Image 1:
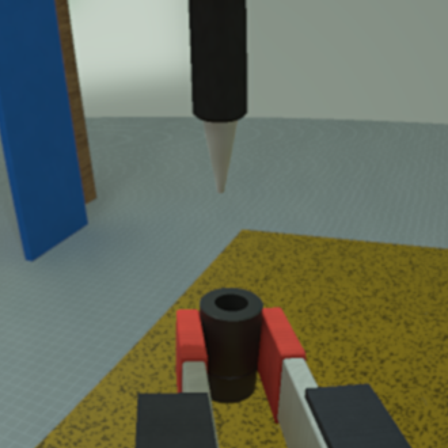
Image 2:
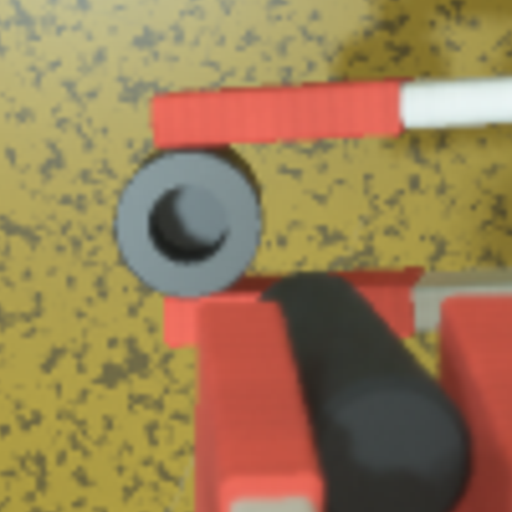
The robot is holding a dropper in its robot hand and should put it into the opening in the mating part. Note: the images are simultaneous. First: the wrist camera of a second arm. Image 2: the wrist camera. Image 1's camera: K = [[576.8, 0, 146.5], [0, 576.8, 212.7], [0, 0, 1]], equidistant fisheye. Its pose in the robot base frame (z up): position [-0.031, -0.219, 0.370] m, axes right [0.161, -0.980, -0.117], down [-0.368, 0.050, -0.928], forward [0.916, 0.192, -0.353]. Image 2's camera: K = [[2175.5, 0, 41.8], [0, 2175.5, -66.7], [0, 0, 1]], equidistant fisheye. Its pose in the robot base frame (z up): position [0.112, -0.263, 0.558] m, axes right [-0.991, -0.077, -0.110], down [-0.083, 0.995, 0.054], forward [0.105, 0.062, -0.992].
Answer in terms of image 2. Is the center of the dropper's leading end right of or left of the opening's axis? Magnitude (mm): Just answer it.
right, 12.6 mm
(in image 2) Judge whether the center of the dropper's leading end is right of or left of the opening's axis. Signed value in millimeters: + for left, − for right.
-12.6
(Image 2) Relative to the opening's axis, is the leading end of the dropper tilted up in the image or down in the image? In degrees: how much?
up, 1 degree
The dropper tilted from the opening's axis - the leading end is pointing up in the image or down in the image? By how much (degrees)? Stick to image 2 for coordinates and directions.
up, 1 degree
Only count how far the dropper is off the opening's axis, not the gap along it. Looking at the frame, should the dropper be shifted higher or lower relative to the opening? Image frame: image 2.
Higher
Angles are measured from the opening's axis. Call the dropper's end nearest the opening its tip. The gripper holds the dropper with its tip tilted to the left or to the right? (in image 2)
The tip is tilted to the left.
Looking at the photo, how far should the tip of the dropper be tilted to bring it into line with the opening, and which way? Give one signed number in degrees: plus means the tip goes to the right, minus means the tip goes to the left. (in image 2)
5°
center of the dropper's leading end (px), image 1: (220, 191)
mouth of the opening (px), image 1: (231, 302)
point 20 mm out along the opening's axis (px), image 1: (234, 242)
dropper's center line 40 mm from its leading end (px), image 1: (218, 33)
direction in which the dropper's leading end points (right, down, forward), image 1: [0.06, 0.89, 0.44]
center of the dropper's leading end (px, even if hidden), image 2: (291, 303)
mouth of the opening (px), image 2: (188, 225)
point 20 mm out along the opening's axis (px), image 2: (183, 240)
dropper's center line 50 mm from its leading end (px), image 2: (345, 391)
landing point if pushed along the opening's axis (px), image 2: (285, 262)
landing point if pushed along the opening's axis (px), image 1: (216, 325)
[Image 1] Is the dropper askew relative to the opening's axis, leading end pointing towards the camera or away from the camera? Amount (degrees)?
away, 5 degrees
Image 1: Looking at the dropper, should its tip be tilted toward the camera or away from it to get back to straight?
toward
